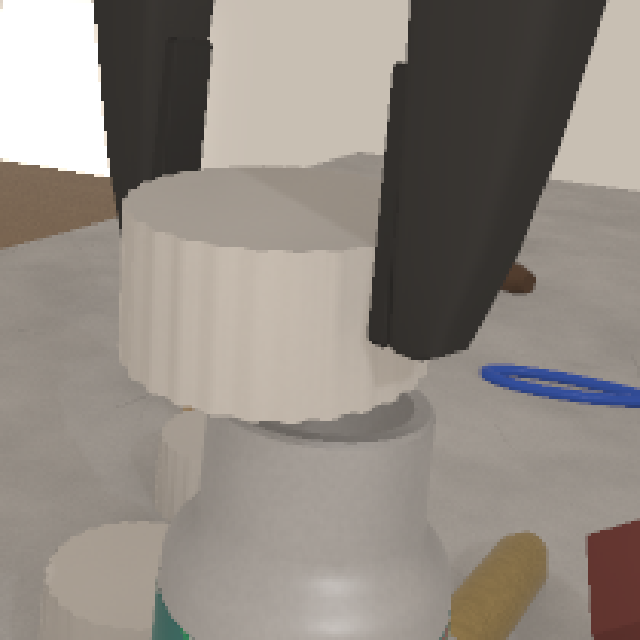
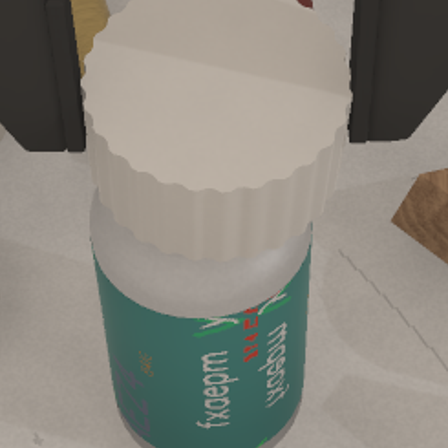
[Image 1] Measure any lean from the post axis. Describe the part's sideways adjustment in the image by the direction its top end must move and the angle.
Right, 3°
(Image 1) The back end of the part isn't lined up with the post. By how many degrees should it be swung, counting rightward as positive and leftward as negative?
+3°
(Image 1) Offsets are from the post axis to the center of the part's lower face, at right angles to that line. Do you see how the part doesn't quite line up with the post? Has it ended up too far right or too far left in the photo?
It's ended up too far left.
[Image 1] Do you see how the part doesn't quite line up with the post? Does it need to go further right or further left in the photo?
It needs to go further right.
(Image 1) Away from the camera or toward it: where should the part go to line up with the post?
Away from it
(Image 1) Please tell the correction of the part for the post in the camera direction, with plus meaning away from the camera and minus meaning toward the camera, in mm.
+10 mm
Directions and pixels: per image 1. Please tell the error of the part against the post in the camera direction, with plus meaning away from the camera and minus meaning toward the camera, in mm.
-10 mm
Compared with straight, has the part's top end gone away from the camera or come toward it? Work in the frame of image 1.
Toward
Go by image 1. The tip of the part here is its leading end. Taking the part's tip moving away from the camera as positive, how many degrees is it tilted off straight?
6°
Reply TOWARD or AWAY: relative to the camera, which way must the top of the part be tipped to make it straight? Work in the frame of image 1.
AWAY
